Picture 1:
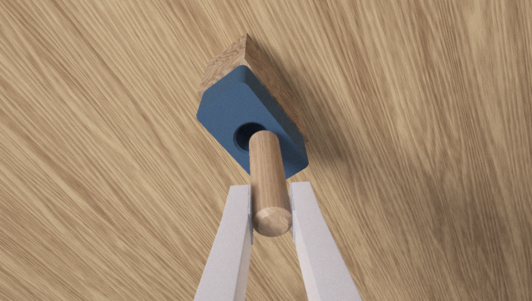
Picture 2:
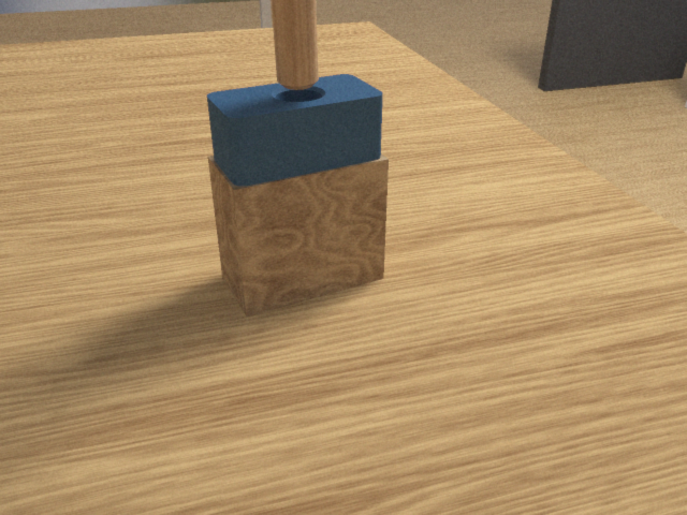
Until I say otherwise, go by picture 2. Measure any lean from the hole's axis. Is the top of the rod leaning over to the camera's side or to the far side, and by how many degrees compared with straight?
To the camera's side, 2.1 degrees.
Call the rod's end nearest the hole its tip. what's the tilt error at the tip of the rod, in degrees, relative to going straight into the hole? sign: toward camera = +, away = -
-2.1°
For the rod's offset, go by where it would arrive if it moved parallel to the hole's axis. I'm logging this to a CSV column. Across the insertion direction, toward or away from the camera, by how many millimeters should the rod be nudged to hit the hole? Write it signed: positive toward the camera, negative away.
-5.9
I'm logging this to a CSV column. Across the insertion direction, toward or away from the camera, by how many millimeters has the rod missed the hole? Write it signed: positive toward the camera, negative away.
5.9
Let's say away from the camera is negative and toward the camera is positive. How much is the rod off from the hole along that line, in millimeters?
+5.9 mm
